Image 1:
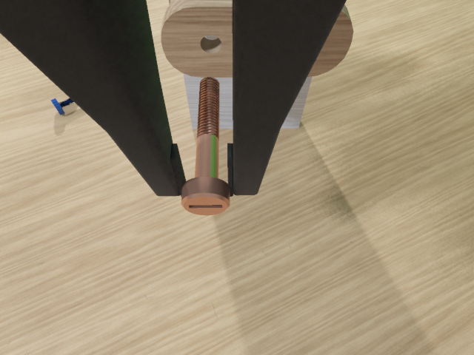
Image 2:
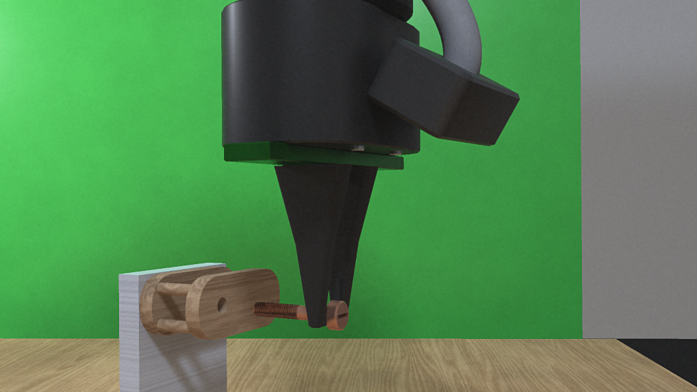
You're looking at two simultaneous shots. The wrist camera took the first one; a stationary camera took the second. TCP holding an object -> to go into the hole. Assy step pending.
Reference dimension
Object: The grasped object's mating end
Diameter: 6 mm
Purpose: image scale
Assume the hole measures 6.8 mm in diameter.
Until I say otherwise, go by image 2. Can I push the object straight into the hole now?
Yes. It's lined up and straight, so guide it straight in.
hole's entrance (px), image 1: x=210, y=44
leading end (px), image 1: x=209, y=84
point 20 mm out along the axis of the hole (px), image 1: x=209, y=89
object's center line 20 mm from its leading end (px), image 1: x=207, y=138
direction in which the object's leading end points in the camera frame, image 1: [-0.02, -0.86, 0.51]
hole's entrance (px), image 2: x=222, y=305
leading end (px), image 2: x=256, y=308
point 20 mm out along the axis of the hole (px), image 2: x=262, y=308
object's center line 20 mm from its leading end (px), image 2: x=298, y=312
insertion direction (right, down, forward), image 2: [-0.89, 0.01, 0.46]
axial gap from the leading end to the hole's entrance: 17 mm
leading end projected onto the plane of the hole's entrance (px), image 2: x=222, y=306
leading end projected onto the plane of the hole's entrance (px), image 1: x=211, y=45
